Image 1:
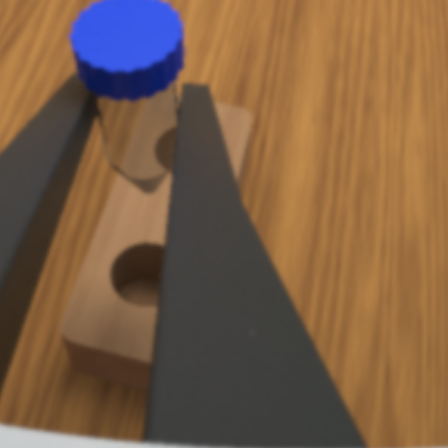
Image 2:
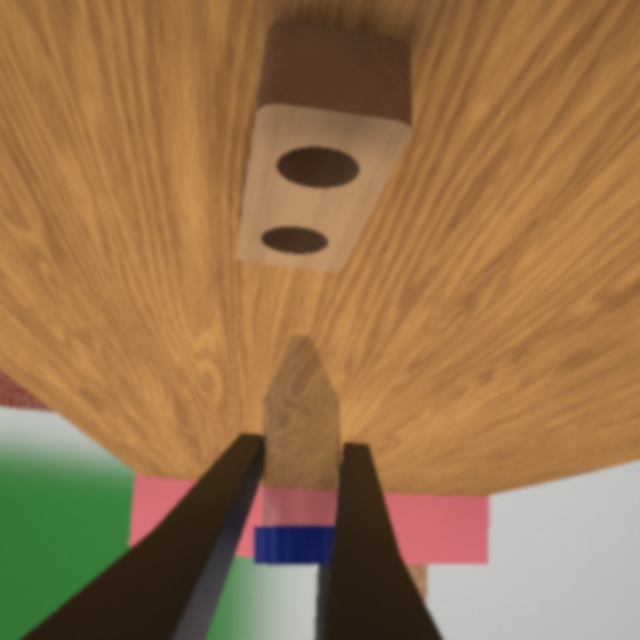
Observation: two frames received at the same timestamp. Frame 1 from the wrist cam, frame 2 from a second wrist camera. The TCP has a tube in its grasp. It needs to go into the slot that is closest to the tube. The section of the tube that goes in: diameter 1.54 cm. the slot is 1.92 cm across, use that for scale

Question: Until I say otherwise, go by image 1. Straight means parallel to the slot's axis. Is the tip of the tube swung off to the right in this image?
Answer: Yes.
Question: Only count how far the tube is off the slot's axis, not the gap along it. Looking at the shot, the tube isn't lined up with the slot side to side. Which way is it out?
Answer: Right
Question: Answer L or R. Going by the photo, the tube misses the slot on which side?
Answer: R
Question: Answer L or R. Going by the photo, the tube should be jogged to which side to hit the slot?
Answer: L
